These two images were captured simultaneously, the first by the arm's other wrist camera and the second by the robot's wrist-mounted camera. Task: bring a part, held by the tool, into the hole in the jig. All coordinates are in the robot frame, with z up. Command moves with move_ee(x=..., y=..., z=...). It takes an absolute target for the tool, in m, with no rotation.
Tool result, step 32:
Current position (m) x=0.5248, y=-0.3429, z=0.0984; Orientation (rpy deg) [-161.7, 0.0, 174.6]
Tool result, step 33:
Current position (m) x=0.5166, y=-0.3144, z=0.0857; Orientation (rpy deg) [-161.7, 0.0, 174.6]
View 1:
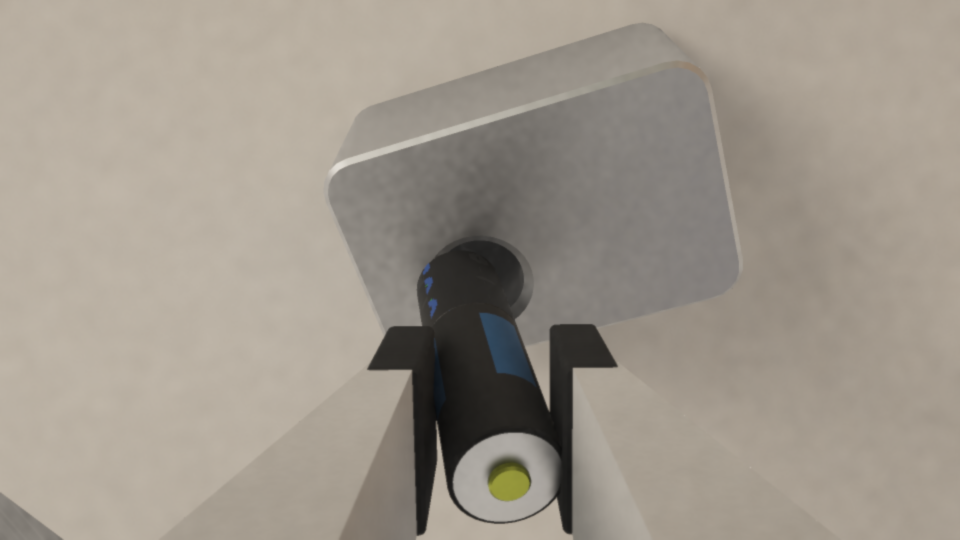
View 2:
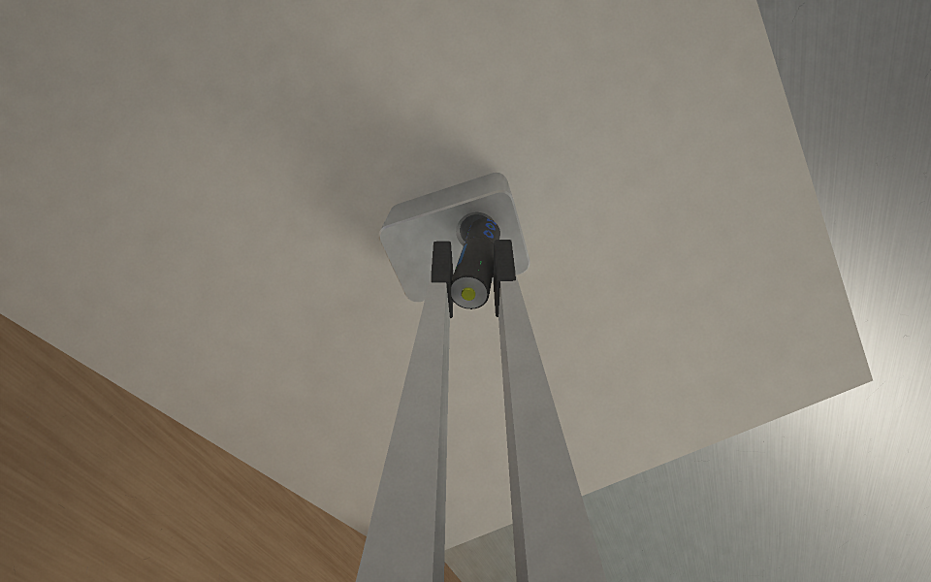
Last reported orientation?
[-161.7, 0.0, 174.6]
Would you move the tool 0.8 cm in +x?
move_ee(x=0.5246, y=-0.3144, z=0.0857)
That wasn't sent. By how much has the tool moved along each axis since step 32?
x=-0.0082, y=0.0285, z=-0.0127
